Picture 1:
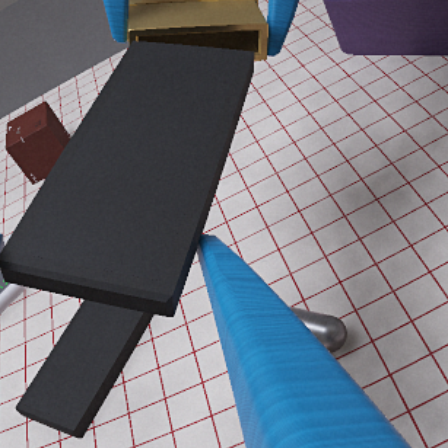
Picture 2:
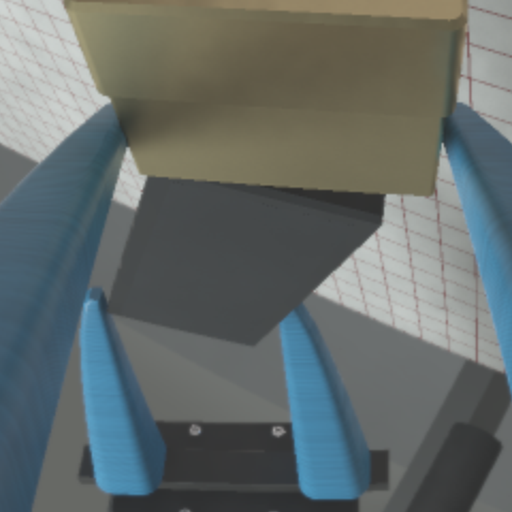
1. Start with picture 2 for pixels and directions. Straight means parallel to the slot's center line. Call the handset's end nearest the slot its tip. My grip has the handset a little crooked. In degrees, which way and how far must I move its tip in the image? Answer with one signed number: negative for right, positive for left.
18°
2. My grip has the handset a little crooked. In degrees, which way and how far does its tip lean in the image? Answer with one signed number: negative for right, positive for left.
-18°
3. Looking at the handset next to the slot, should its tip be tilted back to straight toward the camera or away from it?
Its tip should be tilted back away from the camera.
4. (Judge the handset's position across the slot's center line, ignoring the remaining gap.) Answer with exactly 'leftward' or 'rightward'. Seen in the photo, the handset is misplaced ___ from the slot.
leftward
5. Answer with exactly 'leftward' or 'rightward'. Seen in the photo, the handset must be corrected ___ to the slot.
rightward
